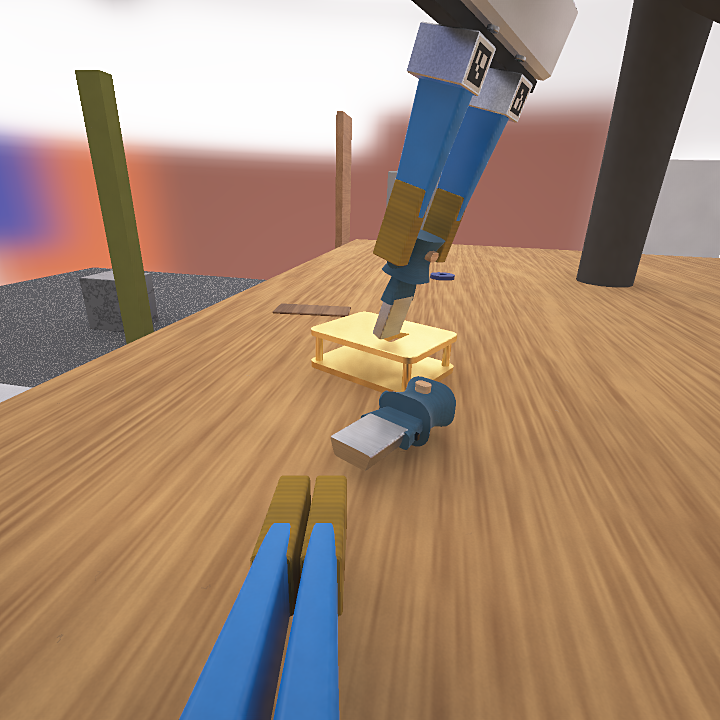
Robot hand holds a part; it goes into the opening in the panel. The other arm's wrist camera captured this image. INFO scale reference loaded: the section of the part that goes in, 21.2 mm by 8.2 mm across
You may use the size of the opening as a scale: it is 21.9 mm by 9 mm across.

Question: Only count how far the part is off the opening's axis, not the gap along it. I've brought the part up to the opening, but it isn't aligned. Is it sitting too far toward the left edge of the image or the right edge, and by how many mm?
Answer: The left edge, 6.2 mm
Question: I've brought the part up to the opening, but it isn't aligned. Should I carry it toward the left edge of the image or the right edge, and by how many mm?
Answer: The right edge, 6.2 mm
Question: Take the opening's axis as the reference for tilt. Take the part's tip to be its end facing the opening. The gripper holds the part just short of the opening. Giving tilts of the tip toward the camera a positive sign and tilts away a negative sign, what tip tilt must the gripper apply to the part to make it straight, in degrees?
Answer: +6°
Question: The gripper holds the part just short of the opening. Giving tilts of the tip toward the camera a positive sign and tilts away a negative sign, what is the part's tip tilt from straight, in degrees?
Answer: -6°
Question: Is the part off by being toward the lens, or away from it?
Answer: Toward the lens, 11.8 mm.
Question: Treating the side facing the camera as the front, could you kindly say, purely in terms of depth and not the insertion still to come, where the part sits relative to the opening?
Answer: In front of it
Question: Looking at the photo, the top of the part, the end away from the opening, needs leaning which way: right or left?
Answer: left
